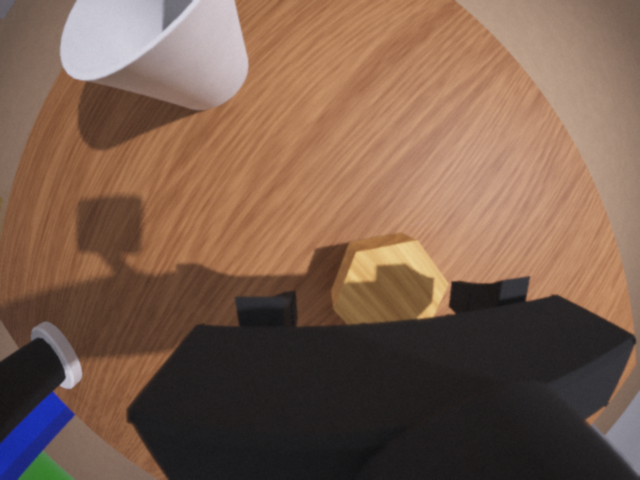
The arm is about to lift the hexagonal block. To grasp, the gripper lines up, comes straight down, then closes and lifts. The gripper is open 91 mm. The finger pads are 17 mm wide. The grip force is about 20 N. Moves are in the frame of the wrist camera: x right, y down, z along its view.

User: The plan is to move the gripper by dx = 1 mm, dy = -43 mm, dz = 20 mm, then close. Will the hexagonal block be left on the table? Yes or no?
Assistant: Yes

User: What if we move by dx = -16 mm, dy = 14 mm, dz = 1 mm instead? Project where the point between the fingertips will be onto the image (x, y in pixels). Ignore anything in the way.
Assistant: [349, 324]
